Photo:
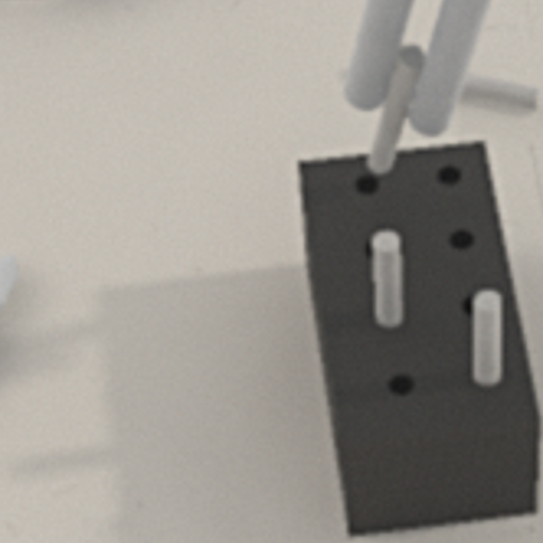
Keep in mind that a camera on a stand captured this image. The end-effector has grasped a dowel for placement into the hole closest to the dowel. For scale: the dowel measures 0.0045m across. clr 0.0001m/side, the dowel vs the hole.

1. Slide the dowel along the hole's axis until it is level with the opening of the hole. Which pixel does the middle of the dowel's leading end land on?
(380, 185)

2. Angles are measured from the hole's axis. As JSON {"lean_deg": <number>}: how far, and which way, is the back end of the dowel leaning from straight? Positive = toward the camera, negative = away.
{"lean_deg": 12}

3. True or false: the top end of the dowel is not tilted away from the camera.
True

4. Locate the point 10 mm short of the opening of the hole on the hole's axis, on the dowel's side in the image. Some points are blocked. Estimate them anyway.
(365, 148)

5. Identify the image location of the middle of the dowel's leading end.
(379, 162)

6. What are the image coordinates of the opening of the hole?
(366, 184)

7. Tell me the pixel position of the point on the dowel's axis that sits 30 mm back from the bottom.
(405, 74)

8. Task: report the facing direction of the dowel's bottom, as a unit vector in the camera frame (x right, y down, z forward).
[-0.19, 0.30, 0.94]

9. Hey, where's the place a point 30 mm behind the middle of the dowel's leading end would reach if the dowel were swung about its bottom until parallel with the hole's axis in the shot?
(374, 45)

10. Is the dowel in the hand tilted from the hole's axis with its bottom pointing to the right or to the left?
left

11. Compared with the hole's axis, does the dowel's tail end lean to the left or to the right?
right
